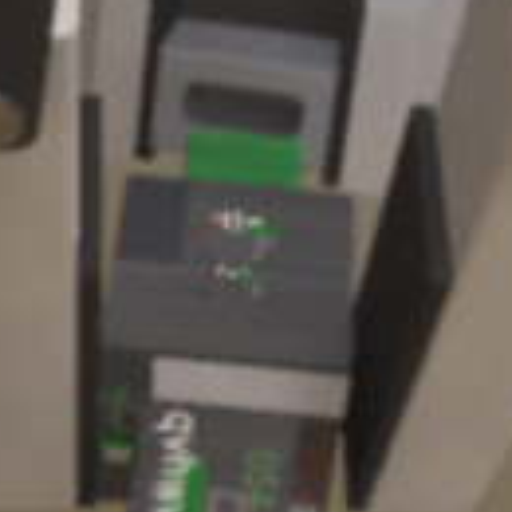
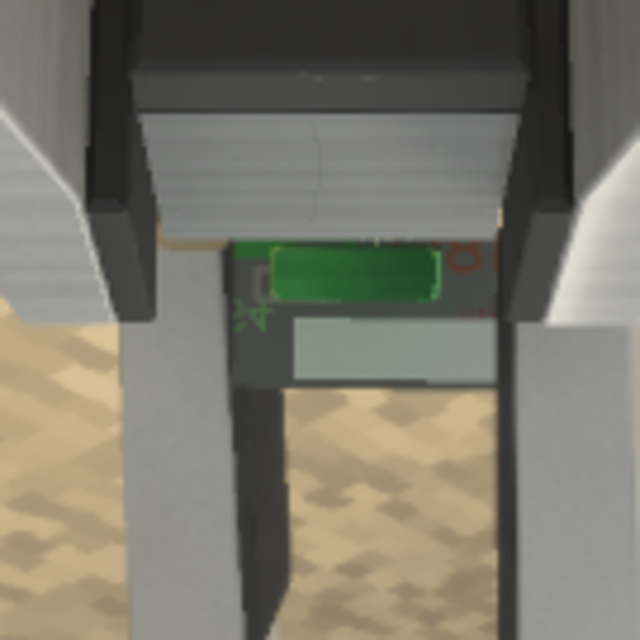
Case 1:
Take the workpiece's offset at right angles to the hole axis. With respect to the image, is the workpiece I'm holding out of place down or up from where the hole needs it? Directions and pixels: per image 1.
up
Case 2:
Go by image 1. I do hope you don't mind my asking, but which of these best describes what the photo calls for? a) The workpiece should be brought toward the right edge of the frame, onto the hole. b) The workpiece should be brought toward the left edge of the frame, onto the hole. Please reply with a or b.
b
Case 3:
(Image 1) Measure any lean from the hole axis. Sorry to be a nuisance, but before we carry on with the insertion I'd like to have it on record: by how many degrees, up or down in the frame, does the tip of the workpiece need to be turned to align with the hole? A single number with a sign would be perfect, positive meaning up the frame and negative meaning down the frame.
-21.4°
